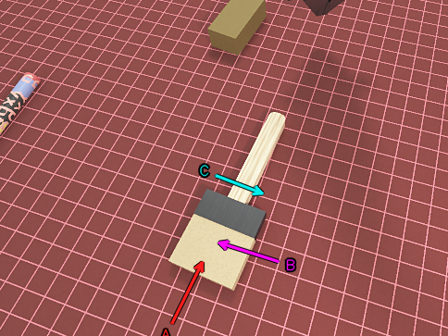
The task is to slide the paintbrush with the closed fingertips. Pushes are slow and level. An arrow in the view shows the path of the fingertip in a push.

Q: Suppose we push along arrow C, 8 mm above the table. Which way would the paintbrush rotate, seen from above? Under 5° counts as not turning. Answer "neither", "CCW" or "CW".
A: CW

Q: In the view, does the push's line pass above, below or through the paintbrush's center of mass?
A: Above it

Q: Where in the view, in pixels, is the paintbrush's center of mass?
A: (234, 207)

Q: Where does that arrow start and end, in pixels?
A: From (216, 175) to (261, 193)
